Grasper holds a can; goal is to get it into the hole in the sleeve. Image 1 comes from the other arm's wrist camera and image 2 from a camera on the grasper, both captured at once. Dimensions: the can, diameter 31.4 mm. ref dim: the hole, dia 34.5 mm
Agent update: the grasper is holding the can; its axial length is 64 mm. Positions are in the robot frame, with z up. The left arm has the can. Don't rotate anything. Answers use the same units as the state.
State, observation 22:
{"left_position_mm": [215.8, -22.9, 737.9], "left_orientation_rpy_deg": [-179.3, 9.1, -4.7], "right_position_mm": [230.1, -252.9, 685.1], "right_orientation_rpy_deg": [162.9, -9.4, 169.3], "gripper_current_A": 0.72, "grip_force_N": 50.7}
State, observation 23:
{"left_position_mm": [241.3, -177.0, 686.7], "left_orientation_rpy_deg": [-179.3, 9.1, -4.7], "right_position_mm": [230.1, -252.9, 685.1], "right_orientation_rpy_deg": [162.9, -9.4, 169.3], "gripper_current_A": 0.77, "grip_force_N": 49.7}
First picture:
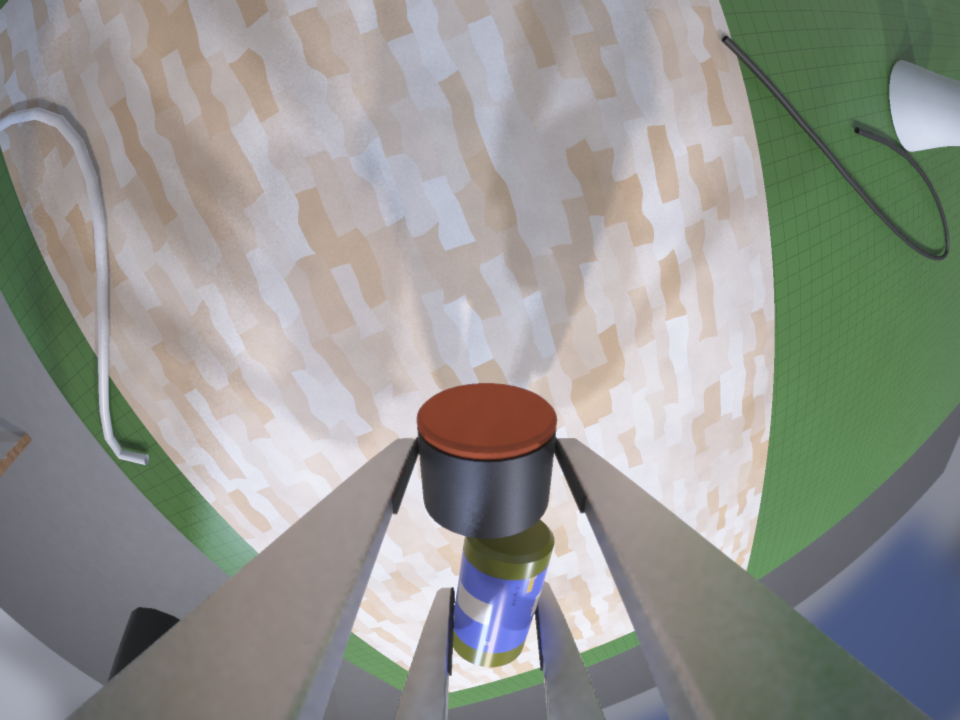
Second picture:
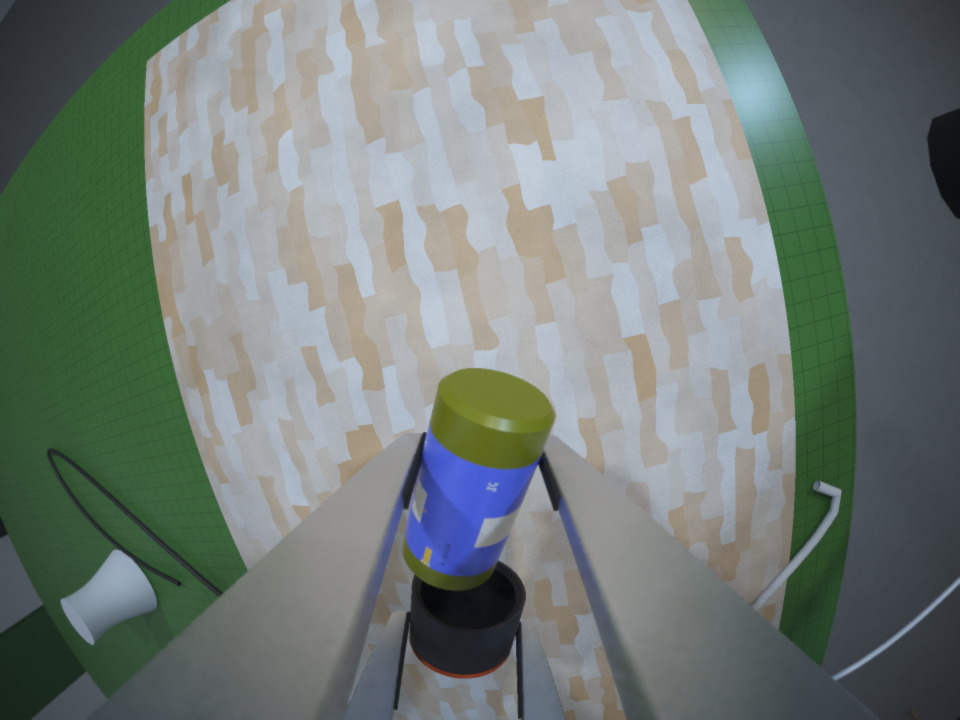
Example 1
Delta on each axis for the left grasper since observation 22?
[25.5, -154.1, -51.2]

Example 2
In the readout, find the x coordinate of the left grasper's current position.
241.3
